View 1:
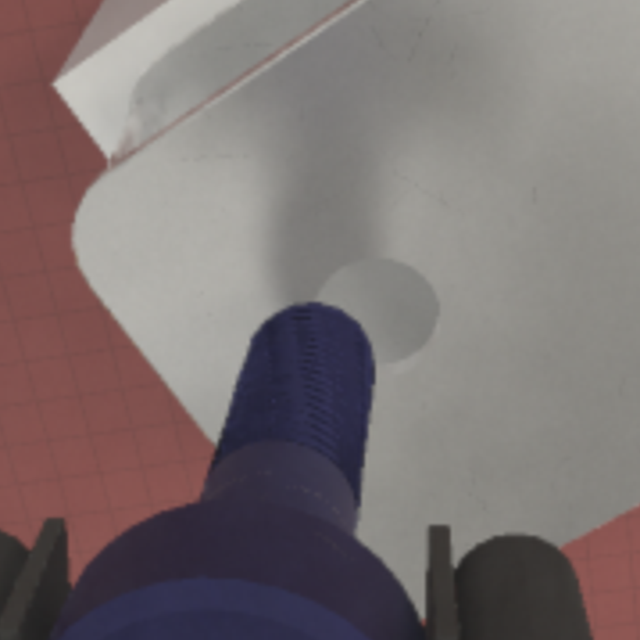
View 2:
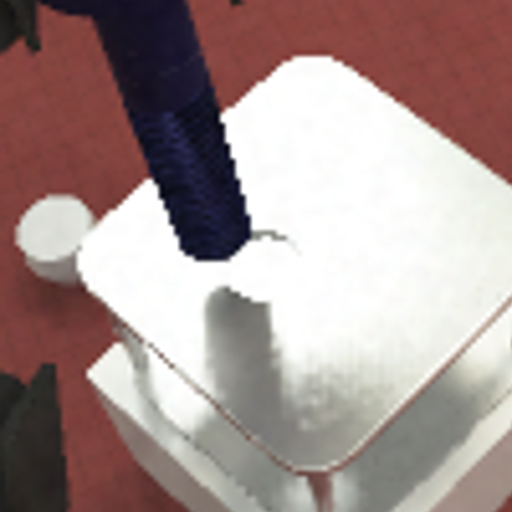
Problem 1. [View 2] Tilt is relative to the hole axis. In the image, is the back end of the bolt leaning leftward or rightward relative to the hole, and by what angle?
Leftward, 2°
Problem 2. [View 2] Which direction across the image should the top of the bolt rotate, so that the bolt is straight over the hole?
Right
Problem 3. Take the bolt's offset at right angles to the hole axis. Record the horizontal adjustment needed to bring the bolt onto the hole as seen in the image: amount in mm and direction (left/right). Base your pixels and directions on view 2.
7.8 mm right
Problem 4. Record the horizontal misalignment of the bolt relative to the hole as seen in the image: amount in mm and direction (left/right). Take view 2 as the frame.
7.8 mm left
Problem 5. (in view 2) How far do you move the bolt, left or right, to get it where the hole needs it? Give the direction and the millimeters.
7.8 mm right
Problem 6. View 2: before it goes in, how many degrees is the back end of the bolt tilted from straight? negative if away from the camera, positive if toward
-6°
